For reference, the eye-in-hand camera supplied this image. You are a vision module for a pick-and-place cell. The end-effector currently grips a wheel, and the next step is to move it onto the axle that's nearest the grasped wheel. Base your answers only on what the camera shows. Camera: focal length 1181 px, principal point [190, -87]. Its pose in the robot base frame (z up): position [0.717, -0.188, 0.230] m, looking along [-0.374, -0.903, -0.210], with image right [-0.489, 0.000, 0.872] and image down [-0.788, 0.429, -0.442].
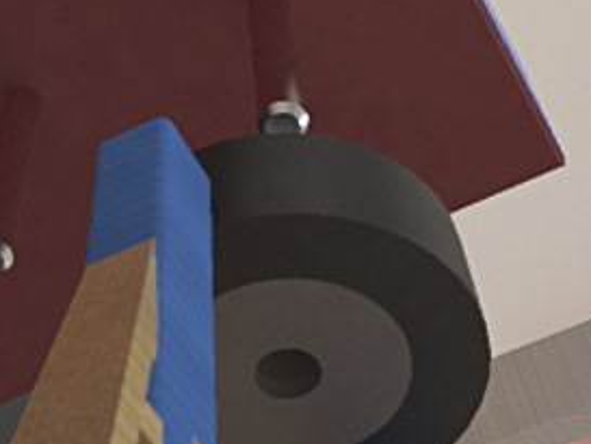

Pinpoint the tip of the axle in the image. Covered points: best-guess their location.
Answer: [283, 127]
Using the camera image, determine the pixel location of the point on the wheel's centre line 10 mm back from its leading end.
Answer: [285, 347]
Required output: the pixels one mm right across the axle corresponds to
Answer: 7.6
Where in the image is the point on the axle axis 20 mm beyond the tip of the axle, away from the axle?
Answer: [295, 229]
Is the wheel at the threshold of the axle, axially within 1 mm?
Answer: no
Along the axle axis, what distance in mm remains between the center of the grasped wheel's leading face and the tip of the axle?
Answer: 26.6 mm
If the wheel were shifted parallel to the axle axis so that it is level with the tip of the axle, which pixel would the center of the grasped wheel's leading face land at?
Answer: [265, 136]
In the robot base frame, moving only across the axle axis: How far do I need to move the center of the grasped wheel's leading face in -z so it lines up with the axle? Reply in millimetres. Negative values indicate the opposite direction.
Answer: -2.7
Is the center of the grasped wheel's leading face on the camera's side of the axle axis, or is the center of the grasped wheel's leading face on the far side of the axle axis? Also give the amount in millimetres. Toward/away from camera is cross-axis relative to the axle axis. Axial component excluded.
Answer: far side, 1.2 mm
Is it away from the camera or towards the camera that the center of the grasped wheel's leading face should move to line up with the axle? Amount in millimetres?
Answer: towards, 1.2 mm
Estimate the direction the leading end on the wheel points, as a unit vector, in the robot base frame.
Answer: [0.00, -1.00, 0.00]
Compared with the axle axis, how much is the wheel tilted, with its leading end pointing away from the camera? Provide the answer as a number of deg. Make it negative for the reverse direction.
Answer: 0
